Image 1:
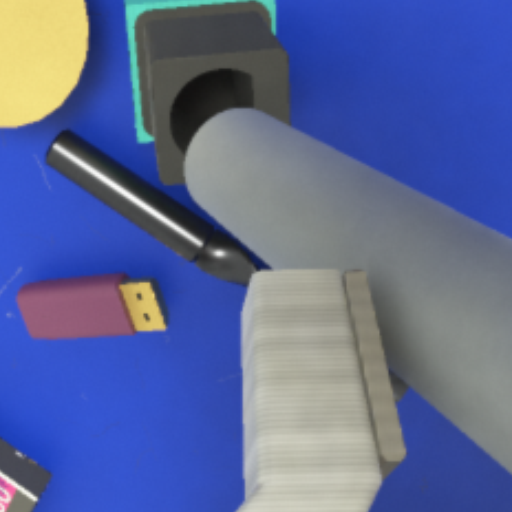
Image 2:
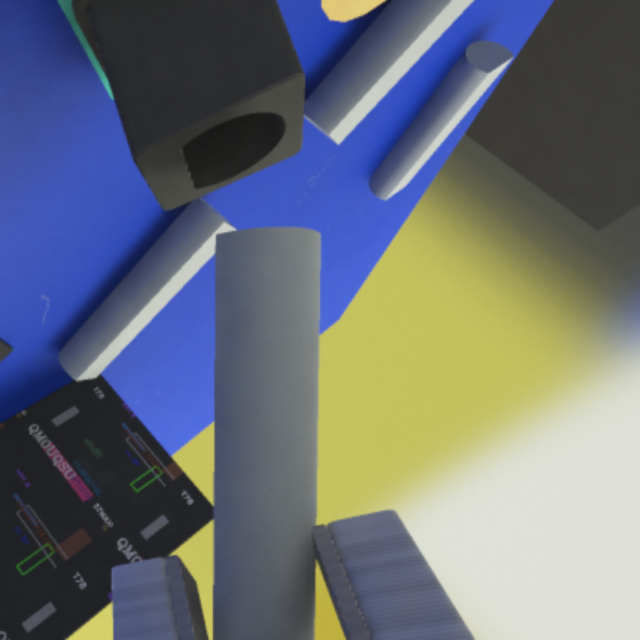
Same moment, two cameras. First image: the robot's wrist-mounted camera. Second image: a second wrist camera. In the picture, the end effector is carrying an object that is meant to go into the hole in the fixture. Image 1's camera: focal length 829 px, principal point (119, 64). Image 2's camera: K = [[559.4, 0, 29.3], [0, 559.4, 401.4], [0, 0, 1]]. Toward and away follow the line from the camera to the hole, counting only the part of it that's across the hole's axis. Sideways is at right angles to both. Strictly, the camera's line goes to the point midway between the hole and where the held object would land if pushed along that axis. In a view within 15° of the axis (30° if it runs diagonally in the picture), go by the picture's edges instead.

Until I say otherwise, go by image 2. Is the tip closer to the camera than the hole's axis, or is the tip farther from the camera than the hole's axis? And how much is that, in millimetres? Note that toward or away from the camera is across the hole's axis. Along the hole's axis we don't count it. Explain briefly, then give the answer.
Image 2: tip at (253, 242), hole at (222, 154)
Image 1: tip at (236, 162), hole at (222, 119)
Let g be the gap along the axis, d the offset away from image 2's camera, and s the offset to the right in image 2
s ≈ 0.0 mm
In image 2 it looks 14.5 mm out along the axis: 0.9 g + 0.43 d = 14.5
In image 1 it looks 7.8 mm out along the axis: 0.39 g - 0.89 d - 0.22 s = 7.8
Solving: g = 16.8 mm, d = -1.4 mm
Final answer: Closer, 1.4 mm
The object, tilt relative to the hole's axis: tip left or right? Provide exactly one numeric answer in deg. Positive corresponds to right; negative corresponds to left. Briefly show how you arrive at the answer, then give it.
Tip at (253, 242)
50 mm back along its center line: (250, 548)
If it were straight, that would be at (359, 551)
The difference has a component of 105.5 px left
At about 6.88 px/mm, that's 105.5 / 6.88 = 15.3 mm
Its rear end leans asin(15.3 / 50) = 18° that way, so its tip points right
Final answer: 18
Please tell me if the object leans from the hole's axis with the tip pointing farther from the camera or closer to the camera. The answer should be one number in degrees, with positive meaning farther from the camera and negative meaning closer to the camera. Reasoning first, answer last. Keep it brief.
If it were straight, the object would be seen about 73° from end-on
It's seen about 78° from end-on
Its rear end leans 78 - 73 = 5° farther from the camera, so its tip points closer to the camera
Final answer: -5
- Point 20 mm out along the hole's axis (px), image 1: (239, 164)
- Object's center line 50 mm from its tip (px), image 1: (430, 292)
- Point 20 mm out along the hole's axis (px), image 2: (260, 263)
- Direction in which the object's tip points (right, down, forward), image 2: [-0.01, -1.00, -0.05]
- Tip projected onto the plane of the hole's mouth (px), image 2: (221, 151)
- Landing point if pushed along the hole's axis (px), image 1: (223, 125)
